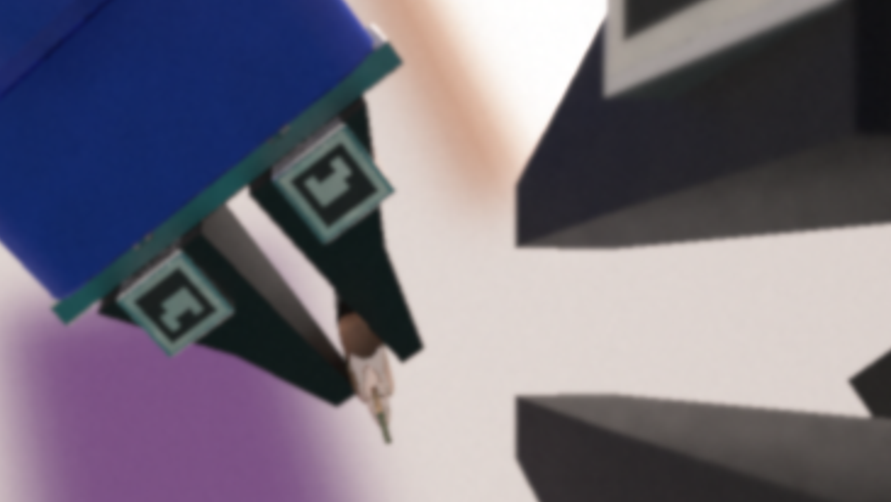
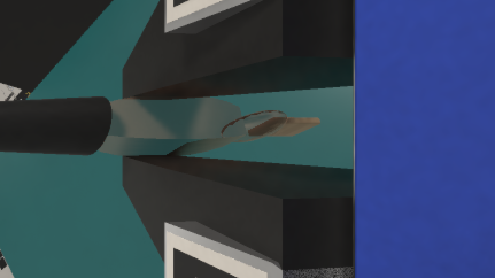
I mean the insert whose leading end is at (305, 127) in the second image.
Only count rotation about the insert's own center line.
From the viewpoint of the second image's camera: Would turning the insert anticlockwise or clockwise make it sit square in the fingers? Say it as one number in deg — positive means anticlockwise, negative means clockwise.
-21

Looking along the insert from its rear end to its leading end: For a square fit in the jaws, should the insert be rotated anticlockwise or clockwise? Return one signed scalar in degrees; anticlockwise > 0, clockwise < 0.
-21

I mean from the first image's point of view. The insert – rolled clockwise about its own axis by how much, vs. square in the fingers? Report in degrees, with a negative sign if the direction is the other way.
+21

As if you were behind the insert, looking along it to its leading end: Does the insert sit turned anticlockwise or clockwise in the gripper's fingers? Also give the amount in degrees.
21° anticlockwise
